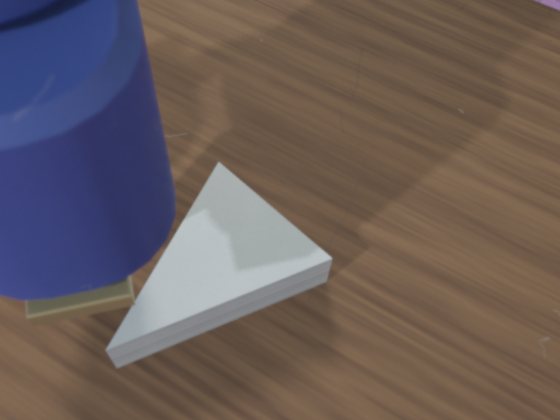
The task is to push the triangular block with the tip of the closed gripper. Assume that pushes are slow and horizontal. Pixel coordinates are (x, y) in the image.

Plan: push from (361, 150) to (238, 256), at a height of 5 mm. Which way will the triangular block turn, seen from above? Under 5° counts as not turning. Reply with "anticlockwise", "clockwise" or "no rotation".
no rotation
